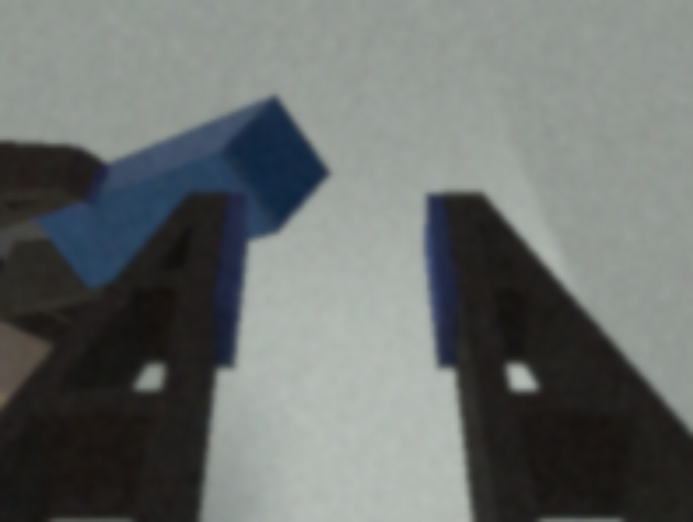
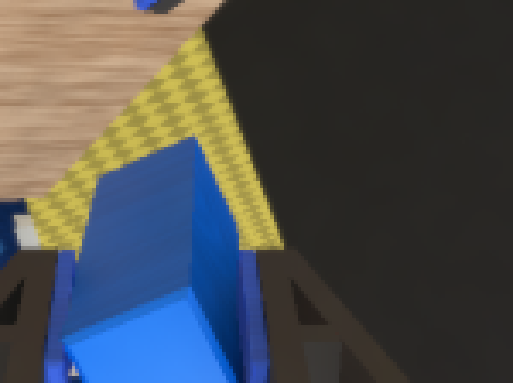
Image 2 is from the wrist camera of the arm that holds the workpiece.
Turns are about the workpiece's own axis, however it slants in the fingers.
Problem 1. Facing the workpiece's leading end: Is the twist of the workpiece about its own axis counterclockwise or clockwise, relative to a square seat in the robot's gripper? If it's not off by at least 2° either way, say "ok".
clockwise
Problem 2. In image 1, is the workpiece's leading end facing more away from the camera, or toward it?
toward
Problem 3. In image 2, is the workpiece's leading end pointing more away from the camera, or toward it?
away
